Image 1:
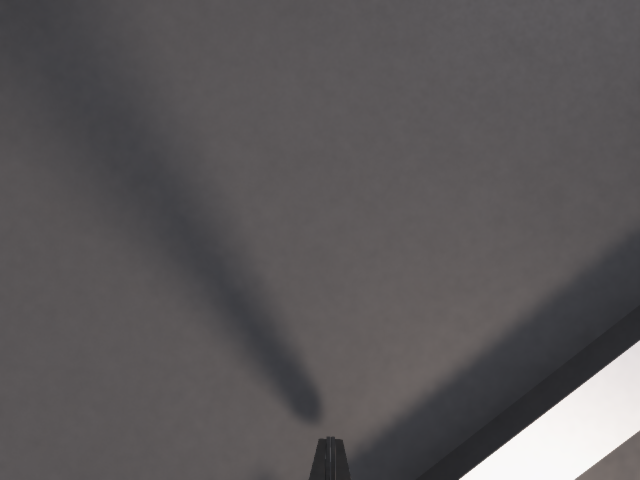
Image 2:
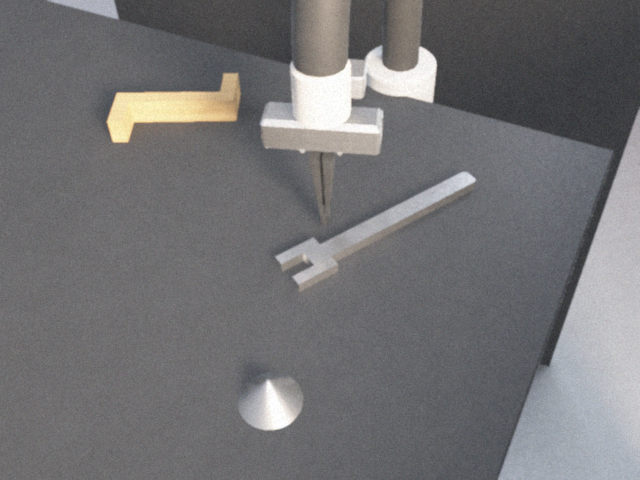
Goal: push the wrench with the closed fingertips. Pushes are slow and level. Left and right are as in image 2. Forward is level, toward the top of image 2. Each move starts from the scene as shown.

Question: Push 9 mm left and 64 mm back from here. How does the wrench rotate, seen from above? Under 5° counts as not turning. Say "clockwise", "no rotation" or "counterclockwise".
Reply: counterclockwise

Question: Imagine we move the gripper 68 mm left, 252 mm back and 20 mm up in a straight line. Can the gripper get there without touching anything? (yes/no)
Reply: no

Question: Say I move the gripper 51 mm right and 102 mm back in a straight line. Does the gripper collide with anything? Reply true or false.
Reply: true
